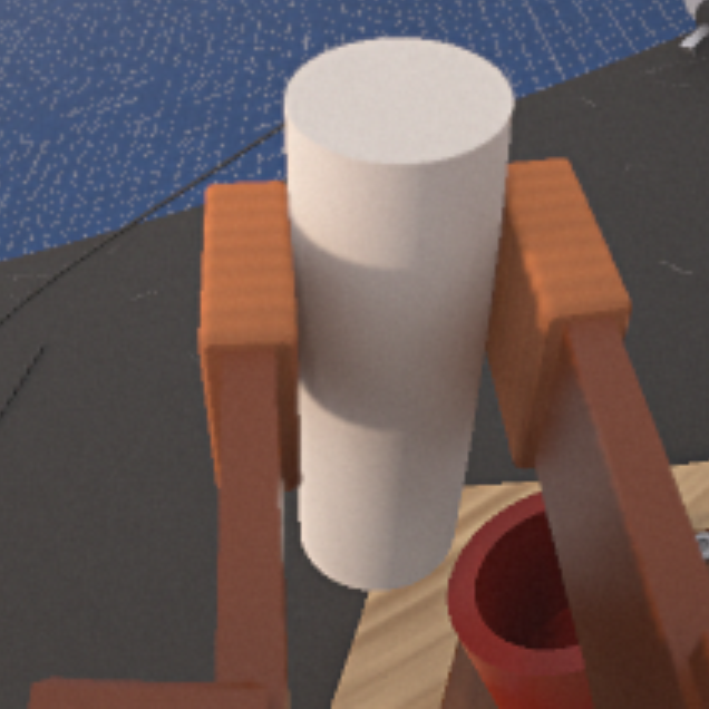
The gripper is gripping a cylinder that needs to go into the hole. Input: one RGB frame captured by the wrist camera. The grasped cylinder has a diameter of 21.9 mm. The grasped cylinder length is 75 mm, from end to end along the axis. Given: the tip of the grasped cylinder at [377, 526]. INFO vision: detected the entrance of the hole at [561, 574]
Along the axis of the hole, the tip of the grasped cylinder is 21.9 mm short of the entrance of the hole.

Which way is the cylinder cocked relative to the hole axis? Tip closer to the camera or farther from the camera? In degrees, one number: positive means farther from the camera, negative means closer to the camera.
11
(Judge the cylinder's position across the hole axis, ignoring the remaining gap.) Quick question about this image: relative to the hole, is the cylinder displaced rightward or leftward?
It's displaced leftward.
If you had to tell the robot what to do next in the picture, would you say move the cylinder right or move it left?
I'd say move it right.
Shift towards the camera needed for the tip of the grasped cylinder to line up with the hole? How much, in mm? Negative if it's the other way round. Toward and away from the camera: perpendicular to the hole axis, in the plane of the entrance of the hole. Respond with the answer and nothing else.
7.1
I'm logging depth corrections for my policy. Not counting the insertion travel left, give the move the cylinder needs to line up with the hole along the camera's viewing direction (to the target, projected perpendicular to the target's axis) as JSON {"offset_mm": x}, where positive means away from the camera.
{"offset_mm": -7.1}
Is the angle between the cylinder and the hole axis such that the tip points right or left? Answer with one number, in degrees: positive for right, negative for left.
-18
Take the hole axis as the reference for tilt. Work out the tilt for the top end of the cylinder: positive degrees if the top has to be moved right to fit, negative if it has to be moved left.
-18°
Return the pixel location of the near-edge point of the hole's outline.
[597, 637]
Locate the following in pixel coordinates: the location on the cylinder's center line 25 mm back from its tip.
[385, 423]
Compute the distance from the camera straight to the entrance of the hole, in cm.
16.5 cm
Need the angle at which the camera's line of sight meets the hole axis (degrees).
34
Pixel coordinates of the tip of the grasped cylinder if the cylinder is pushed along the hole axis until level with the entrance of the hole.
[420, 601]
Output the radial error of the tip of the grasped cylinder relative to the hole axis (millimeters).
22.2
